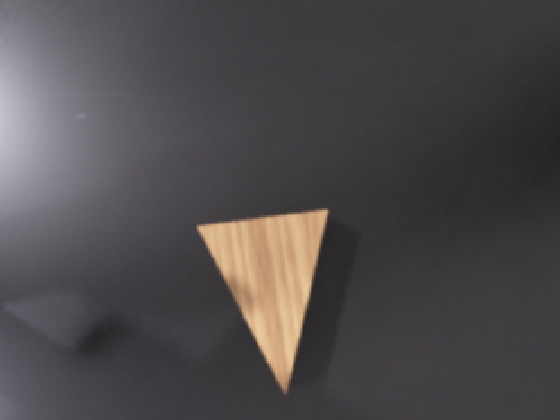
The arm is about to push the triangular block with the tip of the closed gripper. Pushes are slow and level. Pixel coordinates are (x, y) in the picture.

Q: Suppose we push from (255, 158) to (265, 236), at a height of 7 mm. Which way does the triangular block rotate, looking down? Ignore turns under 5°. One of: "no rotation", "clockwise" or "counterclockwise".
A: no rotation
